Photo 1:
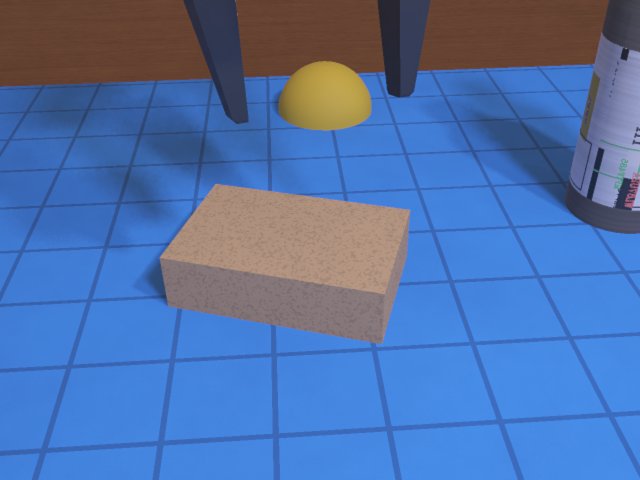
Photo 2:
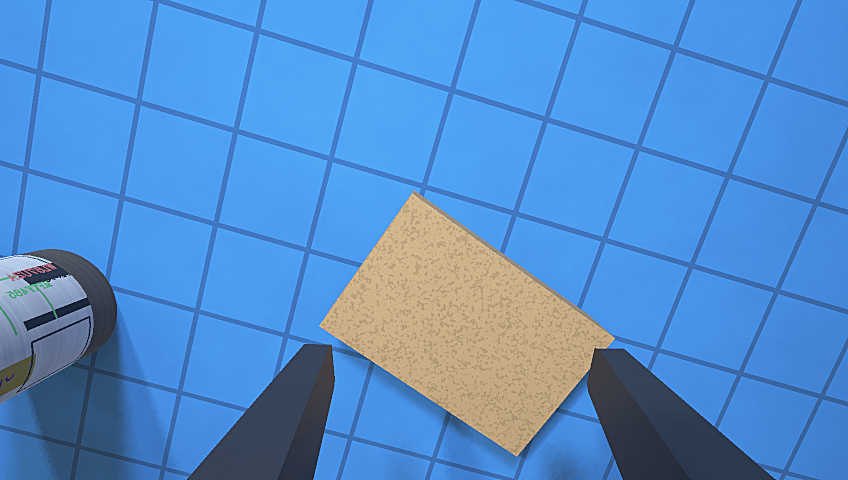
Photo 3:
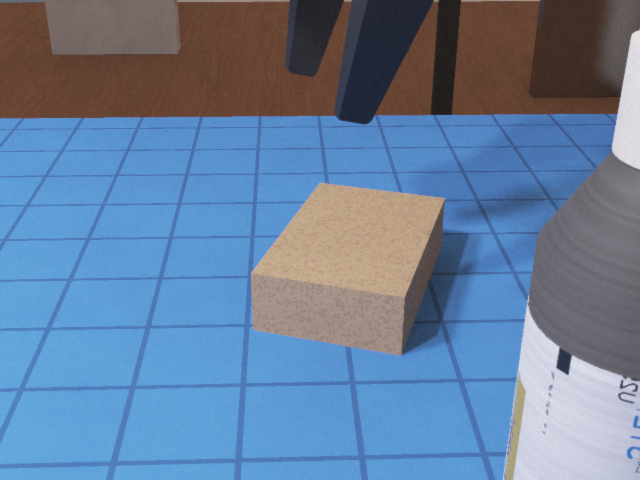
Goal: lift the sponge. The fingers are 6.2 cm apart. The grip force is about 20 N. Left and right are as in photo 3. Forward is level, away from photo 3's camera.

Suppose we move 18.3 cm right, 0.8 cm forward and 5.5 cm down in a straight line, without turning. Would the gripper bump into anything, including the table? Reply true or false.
false
